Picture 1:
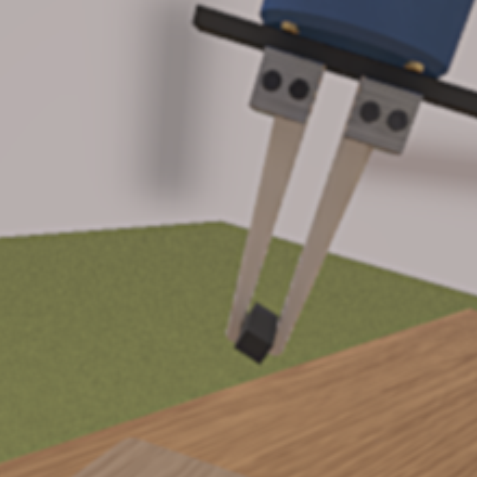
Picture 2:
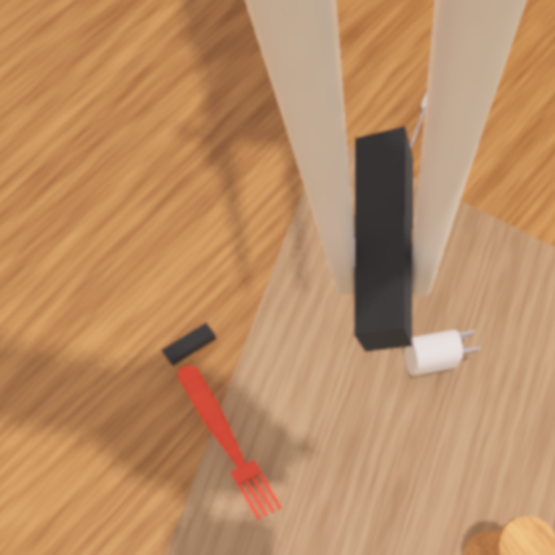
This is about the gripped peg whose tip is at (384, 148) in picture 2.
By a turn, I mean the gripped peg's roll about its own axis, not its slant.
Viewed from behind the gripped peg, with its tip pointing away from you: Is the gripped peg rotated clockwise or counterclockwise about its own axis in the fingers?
Counterclockwise

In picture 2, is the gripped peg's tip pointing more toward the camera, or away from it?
Away

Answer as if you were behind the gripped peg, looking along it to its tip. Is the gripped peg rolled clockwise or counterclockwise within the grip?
Counterclockwise

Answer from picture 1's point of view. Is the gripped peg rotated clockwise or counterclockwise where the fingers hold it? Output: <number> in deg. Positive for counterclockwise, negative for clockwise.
-15
